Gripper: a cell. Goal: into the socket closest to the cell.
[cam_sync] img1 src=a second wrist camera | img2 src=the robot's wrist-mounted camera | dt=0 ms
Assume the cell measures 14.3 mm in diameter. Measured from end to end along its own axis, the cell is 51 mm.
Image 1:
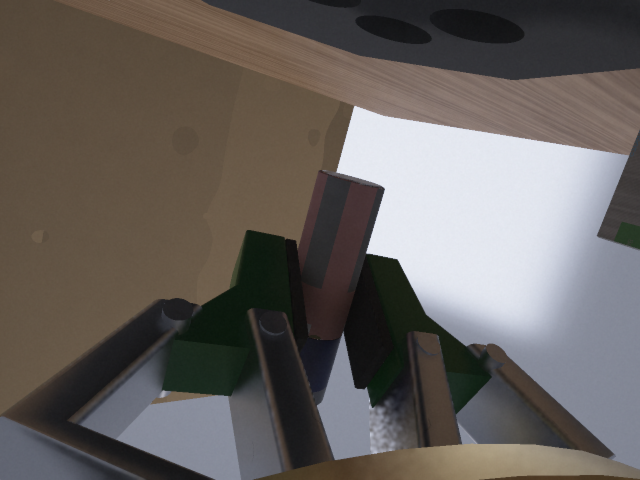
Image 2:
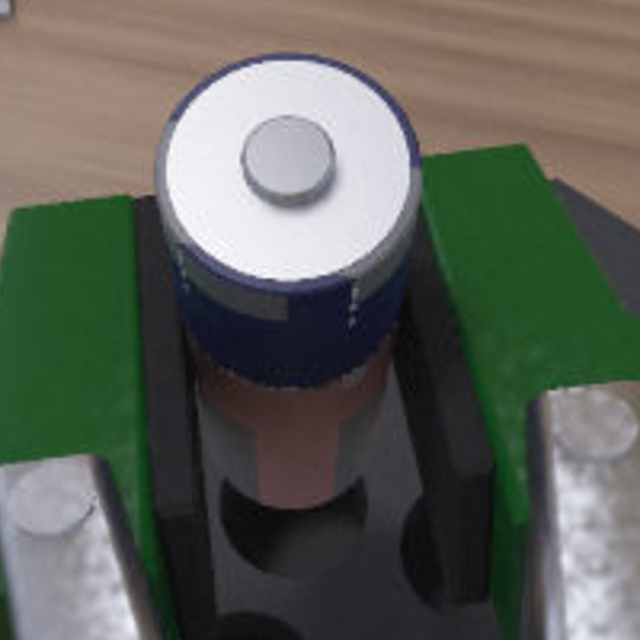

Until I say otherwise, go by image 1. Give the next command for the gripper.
It's lined up and straight, so slide it straight in.
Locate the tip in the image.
[352, 178]
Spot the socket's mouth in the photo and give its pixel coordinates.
[393, 30]
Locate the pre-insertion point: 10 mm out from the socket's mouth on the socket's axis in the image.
[378, 83]
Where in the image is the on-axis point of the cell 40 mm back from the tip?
[304, 351]
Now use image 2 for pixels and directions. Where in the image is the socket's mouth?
[293, 502]
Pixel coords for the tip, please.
[292, 424]
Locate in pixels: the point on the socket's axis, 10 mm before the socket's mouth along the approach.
[292, 478]
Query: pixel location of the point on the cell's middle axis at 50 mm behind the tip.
[288, 166]
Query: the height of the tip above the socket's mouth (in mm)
29.3 mm
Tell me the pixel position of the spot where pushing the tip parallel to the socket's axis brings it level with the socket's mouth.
[293, 502]
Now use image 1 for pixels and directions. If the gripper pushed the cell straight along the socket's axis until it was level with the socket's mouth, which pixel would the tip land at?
[393, 30]
